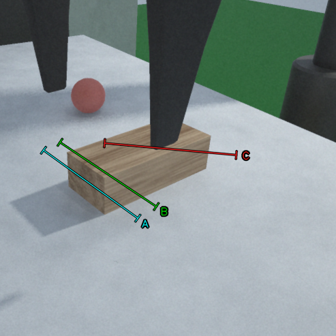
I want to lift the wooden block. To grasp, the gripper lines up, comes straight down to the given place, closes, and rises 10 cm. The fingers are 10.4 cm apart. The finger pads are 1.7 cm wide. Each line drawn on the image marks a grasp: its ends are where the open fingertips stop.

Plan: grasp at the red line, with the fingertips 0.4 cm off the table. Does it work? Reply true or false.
false
